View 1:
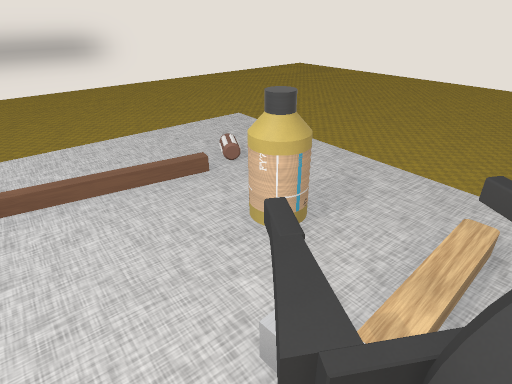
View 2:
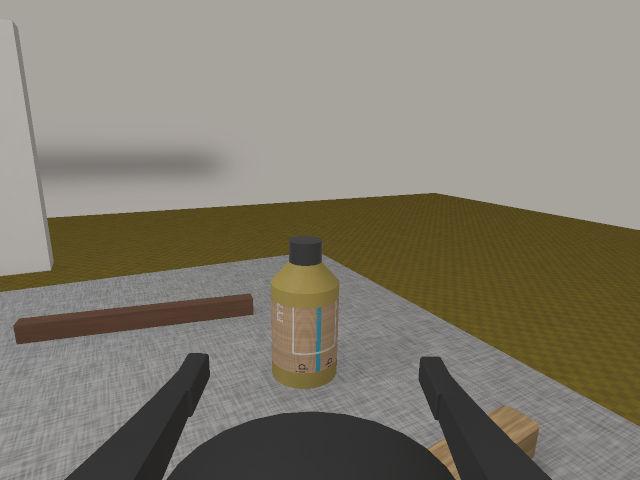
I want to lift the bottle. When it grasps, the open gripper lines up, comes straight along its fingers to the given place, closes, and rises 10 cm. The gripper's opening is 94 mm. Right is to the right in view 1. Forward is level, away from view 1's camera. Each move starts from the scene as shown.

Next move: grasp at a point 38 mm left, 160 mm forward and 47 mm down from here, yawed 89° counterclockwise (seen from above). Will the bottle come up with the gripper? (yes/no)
yes

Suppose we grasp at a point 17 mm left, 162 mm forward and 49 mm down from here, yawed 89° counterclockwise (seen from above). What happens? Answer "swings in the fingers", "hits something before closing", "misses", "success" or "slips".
slips

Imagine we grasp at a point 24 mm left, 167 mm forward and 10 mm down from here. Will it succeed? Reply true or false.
true
